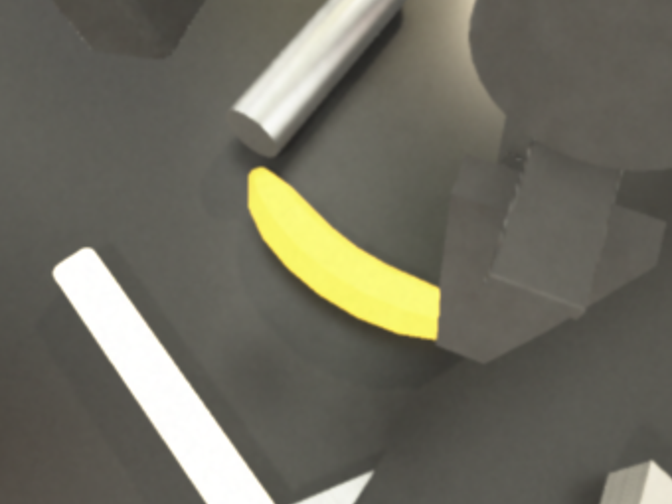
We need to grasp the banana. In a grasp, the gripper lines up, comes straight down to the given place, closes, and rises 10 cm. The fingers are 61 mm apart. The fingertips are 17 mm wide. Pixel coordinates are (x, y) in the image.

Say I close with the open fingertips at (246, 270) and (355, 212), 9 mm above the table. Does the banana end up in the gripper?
Yes
